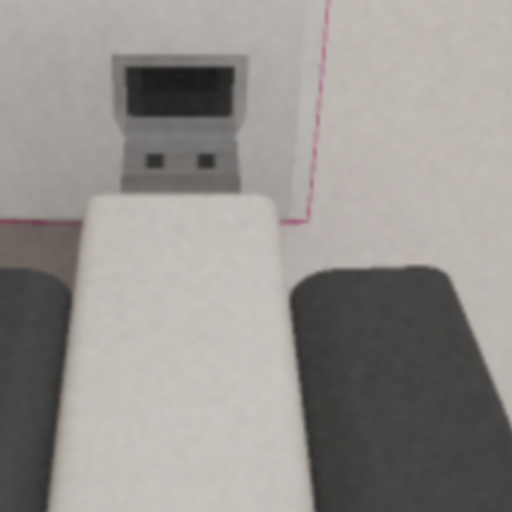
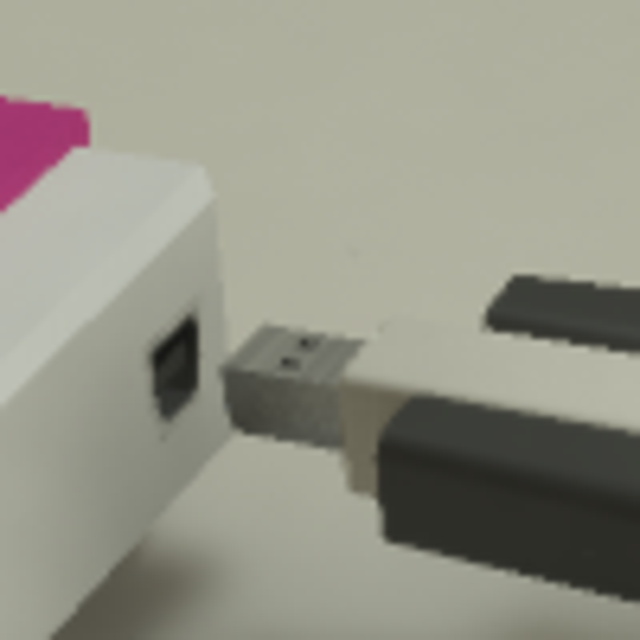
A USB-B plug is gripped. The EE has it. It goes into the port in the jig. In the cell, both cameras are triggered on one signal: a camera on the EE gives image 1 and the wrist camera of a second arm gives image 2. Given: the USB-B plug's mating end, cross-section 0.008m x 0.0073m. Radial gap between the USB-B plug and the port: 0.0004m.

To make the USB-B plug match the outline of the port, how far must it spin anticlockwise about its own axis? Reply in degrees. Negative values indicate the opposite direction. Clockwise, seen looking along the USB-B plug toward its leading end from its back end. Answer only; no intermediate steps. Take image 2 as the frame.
0
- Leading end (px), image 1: x=180, y=154
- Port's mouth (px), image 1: x=179, y=107
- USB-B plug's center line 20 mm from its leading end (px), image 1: x=180, y=352
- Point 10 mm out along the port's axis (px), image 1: x=180, y=183
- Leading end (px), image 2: x=243, y=380
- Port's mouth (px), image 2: x=176, y=369
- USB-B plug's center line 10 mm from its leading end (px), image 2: x=347, y=399
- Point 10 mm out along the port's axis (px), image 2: x=278, y=387
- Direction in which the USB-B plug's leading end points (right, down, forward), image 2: [-0.86, -0.14, 0.50]
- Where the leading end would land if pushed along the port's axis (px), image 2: x=176, y=368
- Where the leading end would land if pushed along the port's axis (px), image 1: x=180, y=107
